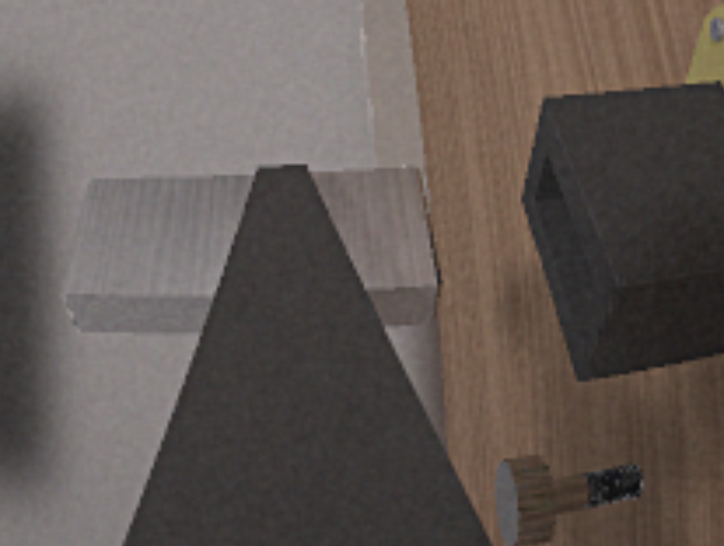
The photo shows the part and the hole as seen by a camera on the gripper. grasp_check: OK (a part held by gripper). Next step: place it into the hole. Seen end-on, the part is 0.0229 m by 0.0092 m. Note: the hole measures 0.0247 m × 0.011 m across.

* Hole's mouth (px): (561, 236)
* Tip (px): (429, 242)
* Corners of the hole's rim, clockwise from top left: (546, 152), (594, 280), (575, 326), (534, 201)
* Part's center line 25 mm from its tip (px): (258, 251)
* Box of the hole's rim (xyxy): [534, 152, 594, 326]
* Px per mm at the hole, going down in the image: 6.8
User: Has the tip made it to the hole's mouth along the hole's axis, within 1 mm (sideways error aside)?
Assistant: No
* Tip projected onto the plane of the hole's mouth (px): (554, 229)
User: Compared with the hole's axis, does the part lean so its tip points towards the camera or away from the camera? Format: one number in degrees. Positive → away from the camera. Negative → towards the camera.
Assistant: -0.9
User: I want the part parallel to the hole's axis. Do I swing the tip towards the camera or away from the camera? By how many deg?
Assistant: 0.9° away
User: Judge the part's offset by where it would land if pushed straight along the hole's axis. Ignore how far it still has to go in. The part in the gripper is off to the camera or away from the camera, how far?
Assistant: Away from the camera, 3.0 mm.
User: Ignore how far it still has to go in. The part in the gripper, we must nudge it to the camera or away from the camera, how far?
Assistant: To the camera, 3.0 mm.
